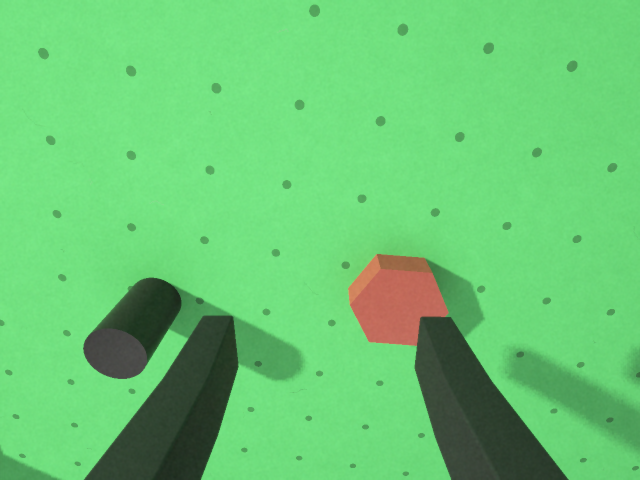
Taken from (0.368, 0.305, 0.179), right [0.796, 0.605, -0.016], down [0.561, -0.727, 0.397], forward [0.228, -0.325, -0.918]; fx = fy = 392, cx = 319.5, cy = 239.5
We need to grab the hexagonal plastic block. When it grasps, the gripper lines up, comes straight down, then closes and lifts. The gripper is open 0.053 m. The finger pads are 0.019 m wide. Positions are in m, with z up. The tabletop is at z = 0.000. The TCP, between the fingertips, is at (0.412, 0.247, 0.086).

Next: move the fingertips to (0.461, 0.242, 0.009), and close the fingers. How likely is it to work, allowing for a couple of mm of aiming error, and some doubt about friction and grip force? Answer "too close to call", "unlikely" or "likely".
likely

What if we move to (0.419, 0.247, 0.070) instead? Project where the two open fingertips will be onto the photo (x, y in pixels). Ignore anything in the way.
(263, 322) and (422, 323)

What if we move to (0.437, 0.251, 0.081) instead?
(312, 365) and (481, 367)

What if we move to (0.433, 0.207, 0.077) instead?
(231, 428) and (378, 429)
